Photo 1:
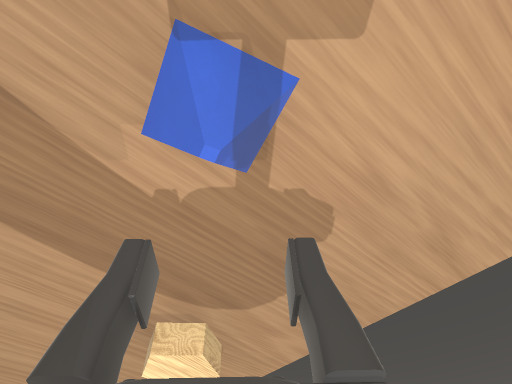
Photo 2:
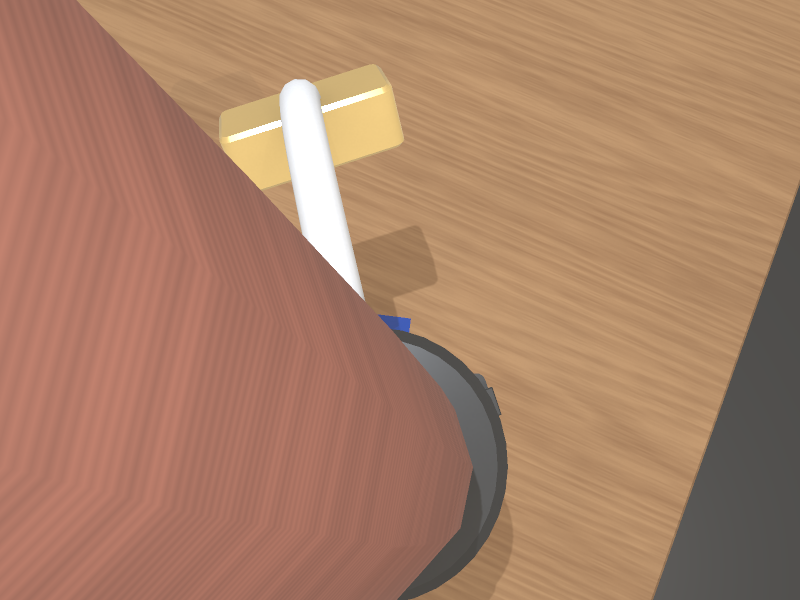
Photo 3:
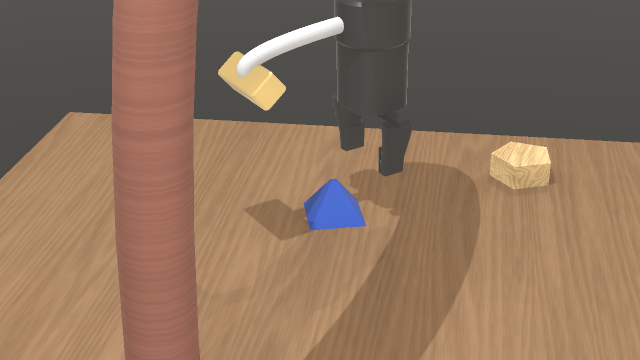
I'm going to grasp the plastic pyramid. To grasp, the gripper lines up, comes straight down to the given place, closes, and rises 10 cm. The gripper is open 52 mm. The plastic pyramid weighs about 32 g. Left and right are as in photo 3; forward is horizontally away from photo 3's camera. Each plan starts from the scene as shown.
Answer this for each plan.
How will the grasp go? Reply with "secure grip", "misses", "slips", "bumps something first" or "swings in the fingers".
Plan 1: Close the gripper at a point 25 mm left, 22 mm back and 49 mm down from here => bumps something first
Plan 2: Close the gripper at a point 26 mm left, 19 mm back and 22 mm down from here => slips
